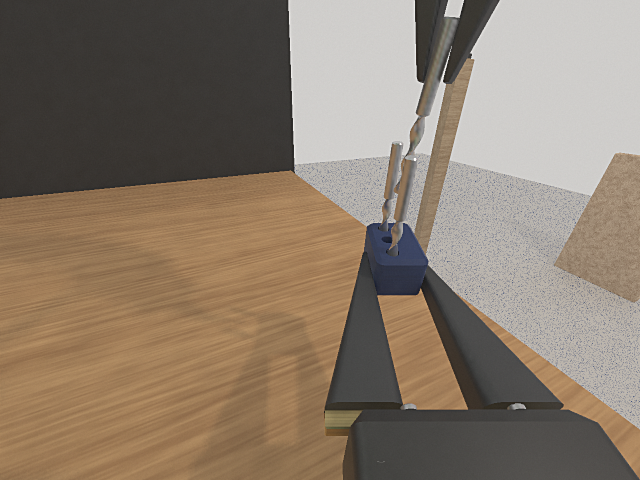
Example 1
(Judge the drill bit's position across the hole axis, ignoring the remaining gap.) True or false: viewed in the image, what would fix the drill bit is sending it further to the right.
False
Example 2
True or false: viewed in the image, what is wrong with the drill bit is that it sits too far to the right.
True
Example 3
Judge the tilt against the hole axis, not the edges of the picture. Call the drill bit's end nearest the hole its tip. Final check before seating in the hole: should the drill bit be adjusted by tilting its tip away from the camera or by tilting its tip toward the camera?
It should be adjusted by tilting its tip 6° toward the camera.
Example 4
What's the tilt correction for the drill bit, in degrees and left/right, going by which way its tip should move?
5° right
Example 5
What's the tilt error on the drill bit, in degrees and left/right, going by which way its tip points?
5° left
